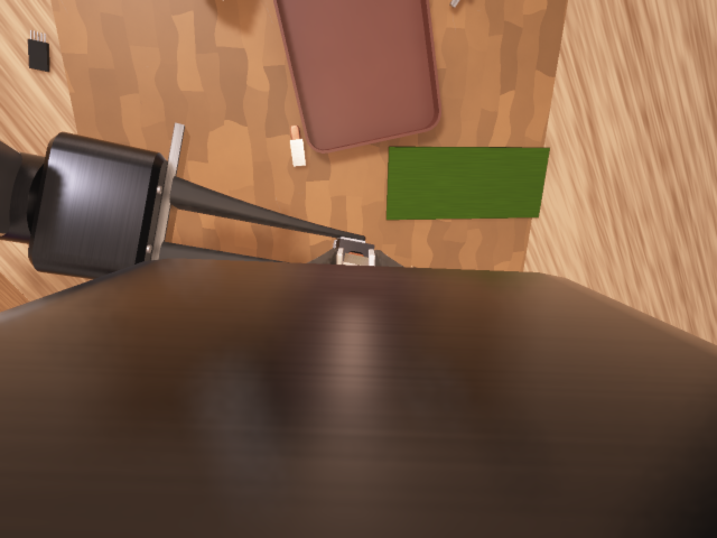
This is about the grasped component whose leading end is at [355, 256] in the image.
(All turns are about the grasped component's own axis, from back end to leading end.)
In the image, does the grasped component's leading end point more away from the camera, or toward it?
away
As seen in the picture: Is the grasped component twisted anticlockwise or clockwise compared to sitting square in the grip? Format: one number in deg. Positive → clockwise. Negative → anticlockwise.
9.6
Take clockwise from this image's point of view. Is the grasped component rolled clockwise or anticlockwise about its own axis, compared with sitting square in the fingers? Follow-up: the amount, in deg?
clockwise, 9.6 deg
